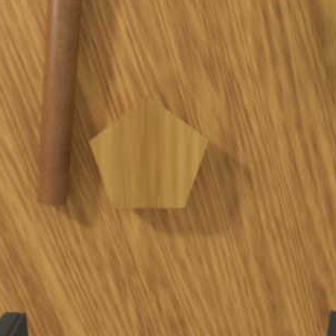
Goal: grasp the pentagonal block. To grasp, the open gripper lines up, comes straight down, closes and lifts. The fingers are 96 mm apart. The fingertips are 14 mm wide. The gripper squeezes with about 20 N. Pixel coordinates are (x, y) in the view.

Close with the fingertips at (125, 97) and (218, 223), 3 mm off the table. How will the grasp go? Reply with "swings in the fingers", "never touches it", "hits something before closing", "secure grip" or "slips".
secure grip
